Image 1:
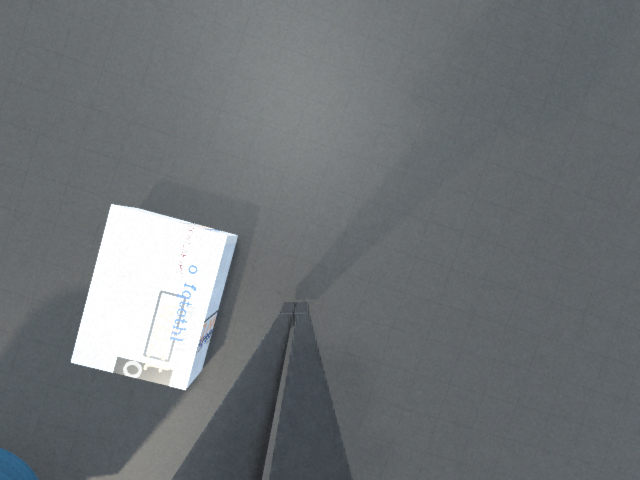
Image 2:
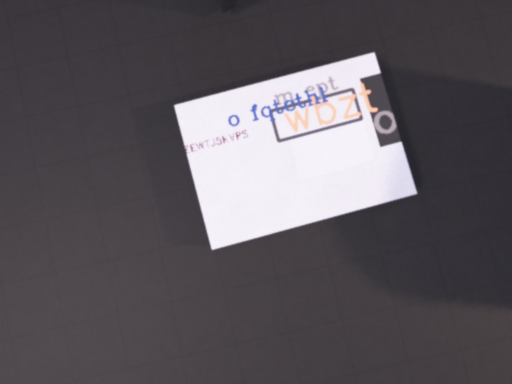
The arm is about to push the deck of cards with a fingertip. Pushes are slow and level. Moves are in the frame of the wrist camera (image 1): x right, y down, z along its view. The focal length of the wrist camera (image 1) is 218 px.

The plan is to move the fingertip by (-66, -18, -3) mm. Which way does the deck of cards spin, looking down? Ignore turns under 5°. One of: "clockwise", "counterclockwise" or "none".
counterclockwise

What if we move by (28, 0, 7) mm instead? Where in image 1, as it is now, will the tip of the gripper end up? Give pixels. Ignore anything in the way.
(343, 304)

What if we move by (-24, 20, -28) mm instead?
(235, 372)

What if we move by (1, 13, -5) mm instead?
(297, 333)

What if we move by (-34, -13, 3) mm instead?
(238, 283)

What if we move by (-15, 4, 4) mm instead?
(271, 313)
